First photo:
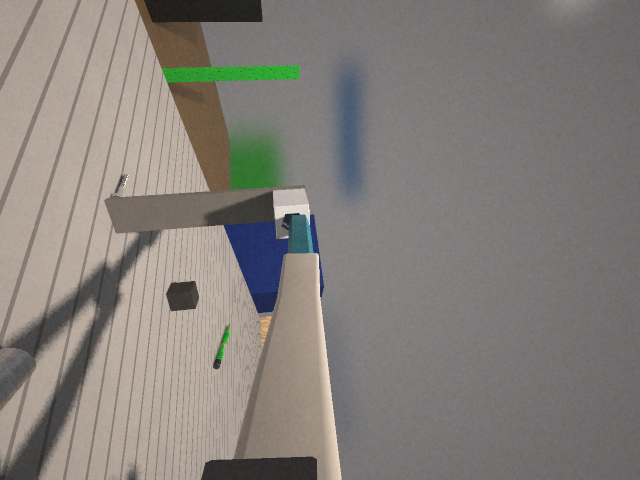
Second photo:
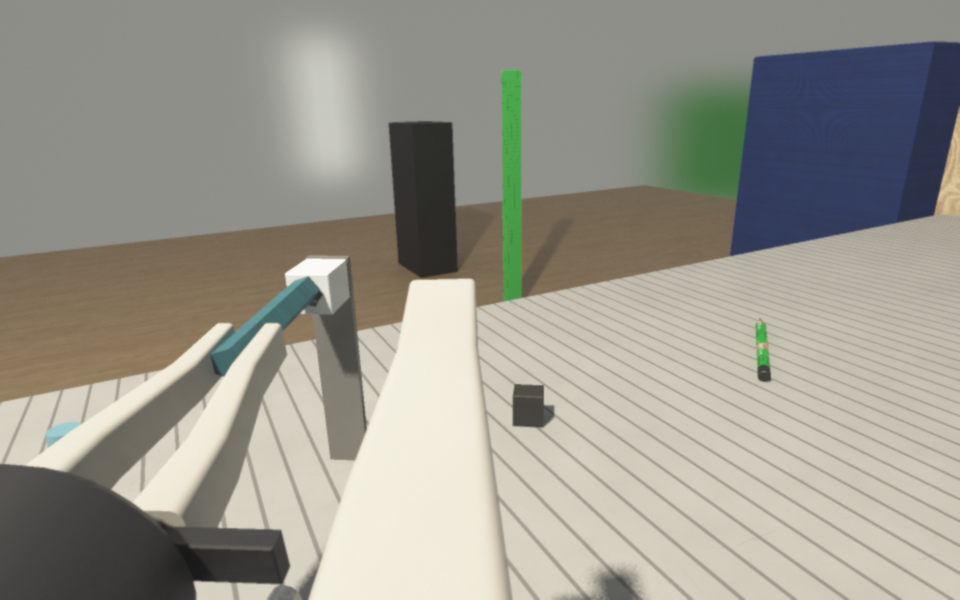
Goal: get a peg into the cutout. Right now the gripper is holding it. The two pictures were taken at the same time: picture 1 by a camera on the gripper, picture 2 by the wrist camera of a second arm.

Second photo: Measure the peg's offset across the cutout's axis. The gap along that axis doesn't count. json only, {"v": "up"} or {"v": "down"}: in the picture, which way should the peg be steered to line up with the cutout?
{"v": "down"}

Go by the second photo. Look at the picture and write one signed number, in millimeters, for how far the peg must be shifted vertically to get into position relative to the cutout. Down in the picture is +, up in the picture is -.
+3.8 mm

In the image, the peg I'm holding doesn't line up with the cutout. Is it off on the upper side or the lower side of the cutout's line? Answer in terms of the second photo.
upper

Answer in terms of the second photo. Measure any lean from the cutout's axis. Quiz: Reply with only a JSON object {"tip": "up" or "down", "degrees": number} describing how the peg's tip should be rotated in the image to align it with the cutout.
{"tip": "down", "degrees": 3.4}

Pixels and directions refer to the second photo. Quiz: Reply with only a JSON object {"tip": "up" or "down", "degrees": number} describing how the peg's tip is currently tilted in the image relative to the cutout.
{"tip": "up", "degrees": 3.4}

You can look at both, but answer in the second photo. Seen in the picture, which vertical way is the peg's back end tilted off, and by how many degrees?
Down, 3.4°
